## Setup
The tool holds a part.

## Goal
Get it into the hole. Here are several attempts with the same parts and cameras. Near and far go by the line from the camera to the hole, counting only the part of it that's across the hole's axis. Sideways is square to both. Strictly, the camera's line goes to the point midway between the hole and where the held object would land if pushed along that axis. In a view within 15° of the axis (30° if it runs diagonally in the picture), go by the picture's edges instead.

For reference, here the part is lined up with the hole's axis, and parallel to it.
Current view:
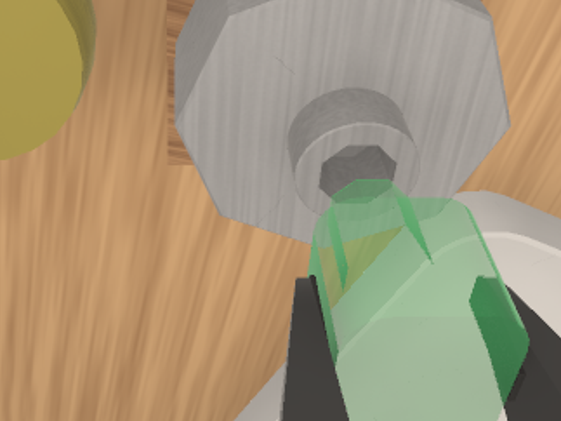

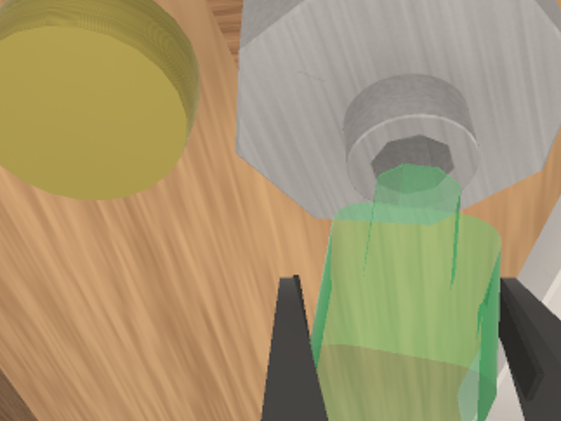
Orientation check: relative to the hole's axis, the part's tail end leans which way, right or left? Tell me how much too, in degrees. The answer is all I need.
left, 12°
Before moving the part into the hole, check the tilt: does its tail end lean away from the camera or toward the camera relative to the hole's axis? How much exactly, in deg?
away, 6°
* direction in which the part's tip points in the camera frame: [0.27, -0.77, 0.58]

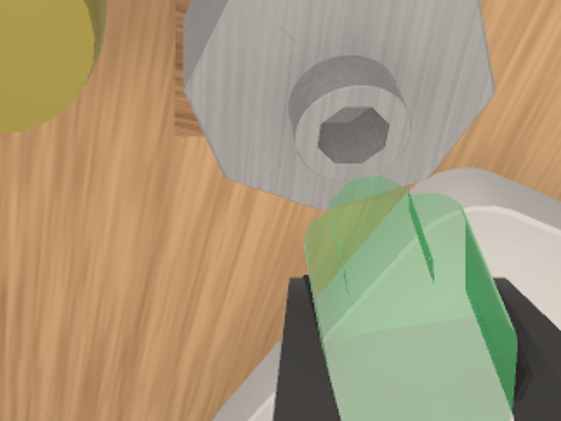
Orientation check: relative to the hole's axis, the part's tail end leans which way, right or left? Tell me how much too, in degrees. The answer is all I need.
left, 1°
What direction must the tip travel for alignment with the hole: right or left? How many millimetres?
right, 1 mm
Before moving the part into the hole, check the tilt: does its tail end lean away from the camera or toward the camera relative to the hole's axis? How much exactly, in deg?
away, 2°
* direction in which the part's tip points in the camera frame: [0.00, -0.64, 0.77]

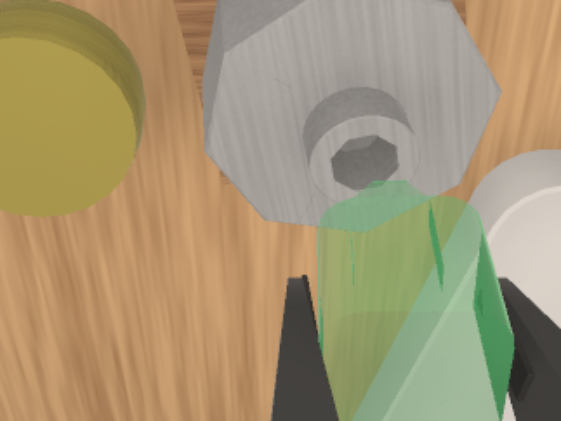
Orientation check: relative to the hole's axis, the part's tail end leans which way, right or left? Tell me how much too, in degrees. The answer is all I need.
left, 7°
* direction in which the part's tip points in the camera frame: [0.13, -0.60, 0.79]
